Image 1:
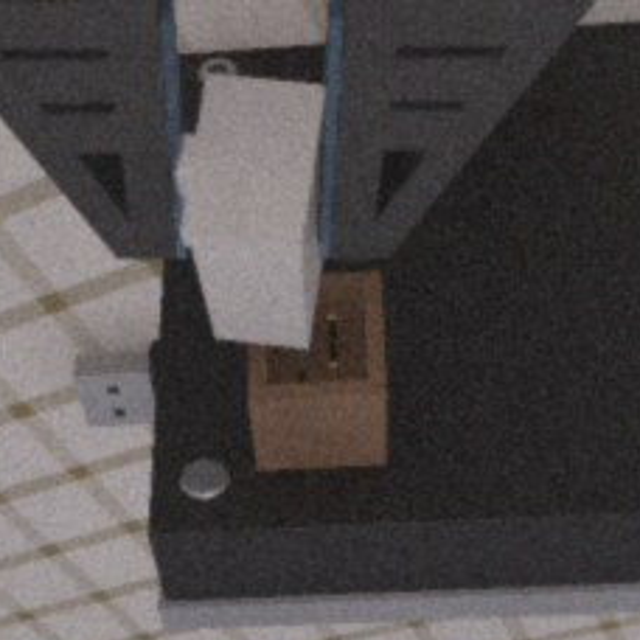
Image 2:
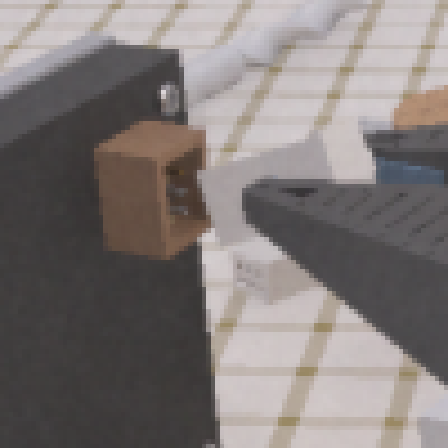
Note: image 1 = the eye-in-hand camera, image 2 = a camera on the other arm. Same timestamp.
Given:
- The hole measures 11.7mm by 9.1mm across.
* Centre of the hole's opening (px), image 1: [315, 334]
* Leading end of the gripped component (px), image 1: [271, 286]
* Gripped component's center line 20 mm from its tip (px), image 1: [256, 179]
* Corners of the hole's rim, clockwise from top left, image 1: [267, 290], [363, 284], [367, 379], [266, 385]
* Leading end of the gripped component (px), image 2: [224, 204]
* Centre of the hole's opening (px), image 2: [186, 193]
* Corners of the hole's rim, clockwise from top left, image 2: [163, 166], [200, 144], [207, 220], [172, 244]
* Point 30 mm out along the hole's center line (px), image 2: [374, 225]
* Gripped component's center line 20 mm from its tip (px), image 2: [334, 173]
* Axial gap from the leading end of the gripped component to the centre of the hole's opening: 3.7 mm
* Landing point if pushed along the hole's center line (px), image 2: [203, 201]
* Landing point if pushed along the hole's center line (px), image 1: [274, 315]
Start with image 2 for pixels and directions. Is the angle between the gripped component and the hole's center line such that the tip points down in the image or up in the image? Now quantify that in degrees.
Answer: Down, 19°
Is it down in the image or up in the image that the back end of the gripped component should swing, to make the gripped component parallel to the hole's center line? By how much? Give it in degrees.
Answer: Down, 19°
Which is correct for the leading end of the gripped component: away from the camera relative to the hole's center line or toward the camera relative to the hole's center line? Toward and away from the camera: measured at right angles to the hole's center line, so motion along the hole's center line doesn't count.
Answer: Away
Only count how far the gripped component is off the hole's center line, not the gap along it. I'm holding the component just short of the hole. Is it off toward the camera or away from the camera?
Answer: It's off away from the camera.
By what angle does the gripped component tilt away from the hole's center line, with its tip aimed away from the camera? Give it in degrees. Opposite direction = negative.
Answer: 11
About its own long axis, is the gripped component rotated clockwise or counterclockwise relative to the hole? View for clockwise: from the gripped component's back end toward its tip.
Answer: Clockwise
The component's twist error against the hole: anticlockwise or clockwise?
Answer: The twist error is clockwise.
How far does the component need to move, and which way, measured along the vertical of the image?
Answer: 0.6 mm toward the top
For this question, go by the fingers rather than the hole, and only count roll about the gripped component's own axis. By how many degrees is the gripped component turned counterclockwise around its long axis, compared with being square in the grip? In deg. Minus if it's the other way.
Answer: -9
